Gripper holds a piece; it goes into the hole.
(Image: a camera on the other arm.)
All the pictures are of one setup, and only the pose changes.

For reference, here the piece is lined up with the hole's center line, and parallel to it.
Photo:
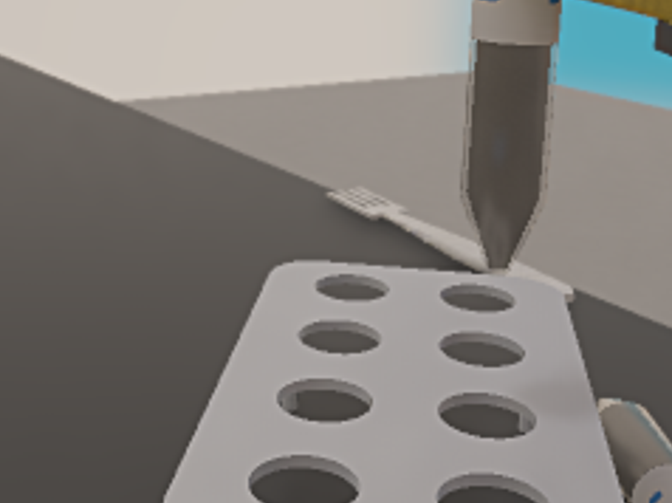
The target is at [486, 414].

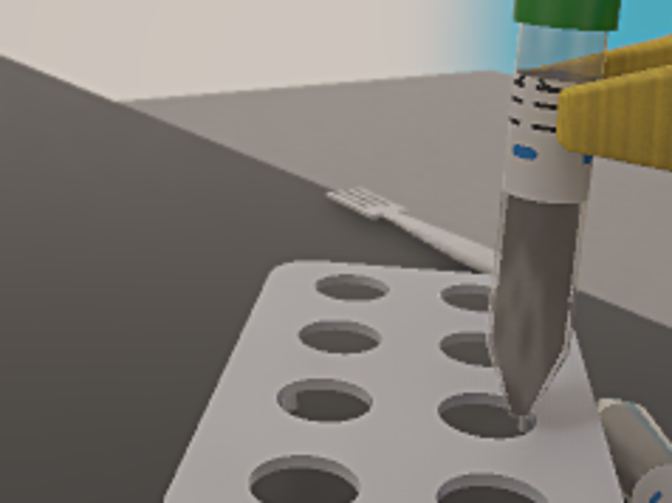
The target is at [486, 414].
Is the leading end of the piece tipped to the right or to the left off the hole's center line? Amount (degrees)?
Left, 2.0°

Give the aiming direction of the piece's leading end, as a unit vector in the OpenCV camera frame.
[-0.08, 0.99, 0.15]

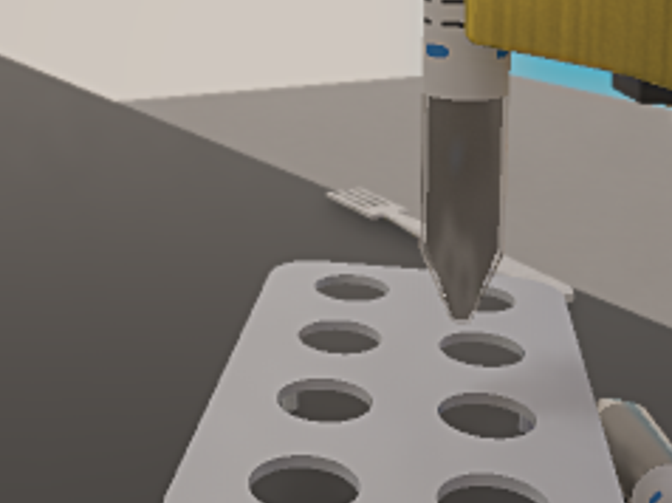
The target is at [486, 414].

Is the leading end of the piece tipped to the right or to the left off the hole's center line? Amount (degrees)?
Right, 2.4°

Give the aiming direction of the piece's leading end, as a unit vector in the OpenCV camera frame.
[0.00, 0.98, 0.18]

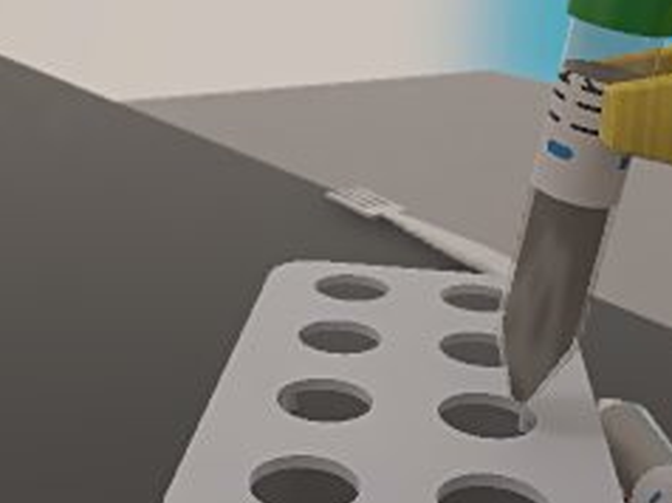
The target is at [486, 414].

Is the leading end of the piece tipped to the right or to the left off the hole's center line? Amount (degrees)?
Left, 9.0°

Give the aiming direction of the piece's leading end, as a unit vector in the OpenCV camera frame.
[-0.18, 0.94, 0.28]

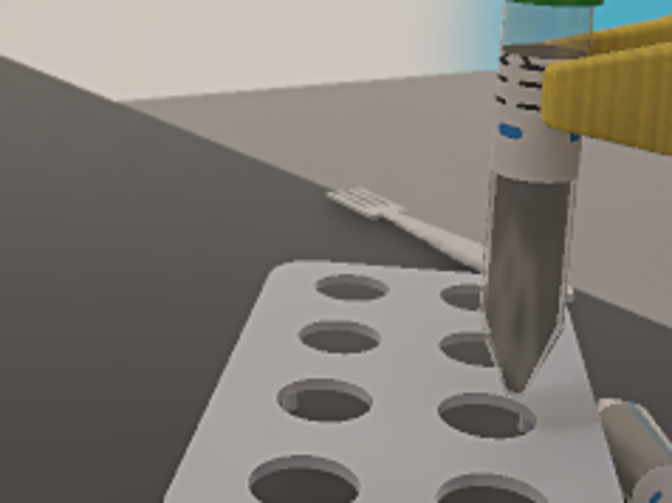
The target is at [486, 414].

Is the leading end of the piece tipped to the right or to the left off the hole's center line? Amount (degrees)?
Left, 0.6°

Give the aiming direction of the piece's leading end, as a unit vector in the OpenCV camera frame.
[-0.04, 0.98, 0.20]

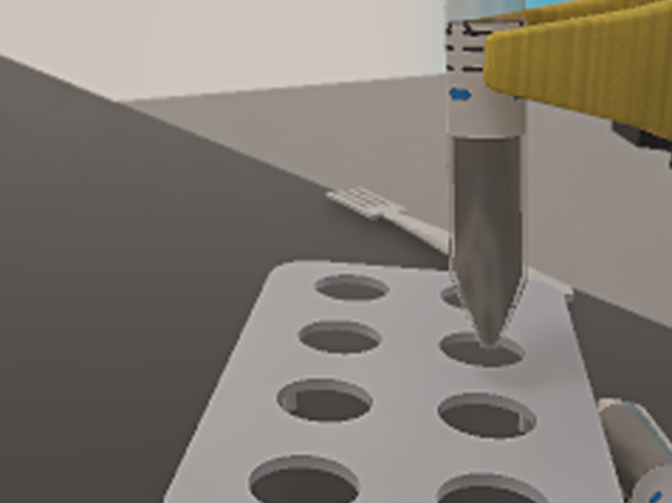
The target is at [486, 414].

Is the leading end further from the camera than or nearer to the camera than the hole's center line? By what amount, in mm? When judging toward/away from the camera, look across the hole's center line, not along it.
Further, 15 mm

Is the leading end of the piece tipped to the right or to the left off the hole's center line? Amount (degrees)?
Right, 4.7°

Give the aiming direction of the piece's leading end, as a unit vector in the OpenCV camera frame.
[0.03, 0.99, 0.11]

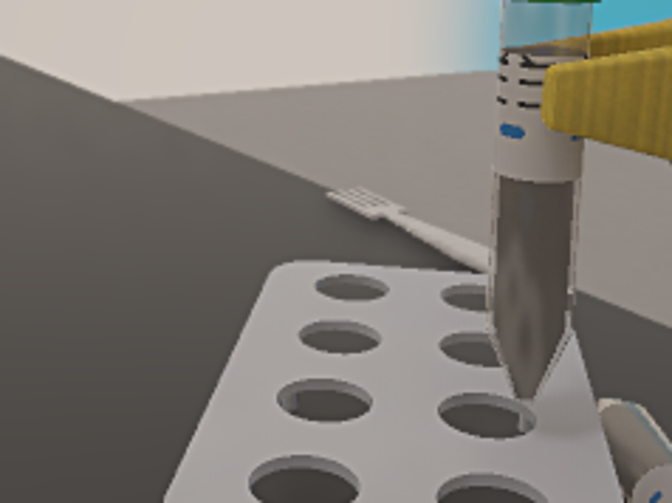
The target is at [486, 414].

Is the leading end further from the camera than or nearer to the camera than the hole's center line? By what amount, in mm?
Nearer, 3 mm

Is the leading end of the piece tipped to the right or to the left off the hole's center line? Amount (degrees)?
Right, 1.2°

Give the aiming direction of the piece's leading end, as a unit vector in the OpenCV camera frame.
[-0.02, 0.99, 0.15]

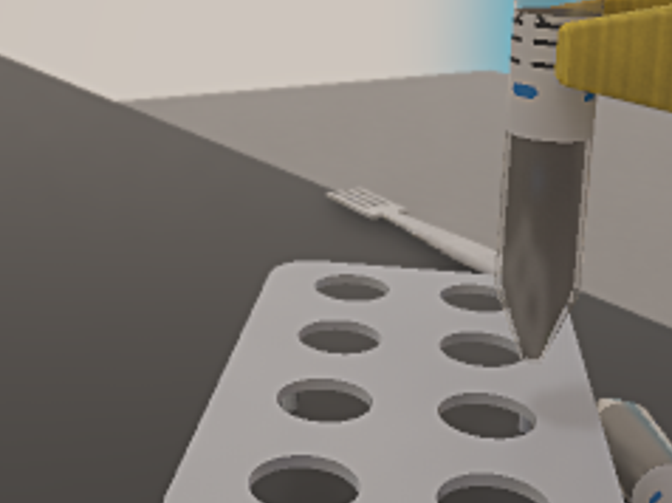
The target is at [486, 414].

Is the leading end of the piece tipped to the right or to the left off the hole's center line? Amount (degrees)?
0.0°

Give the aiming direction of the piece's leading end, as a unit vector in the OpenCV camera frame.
[-0.04, 0.98, 0.17]
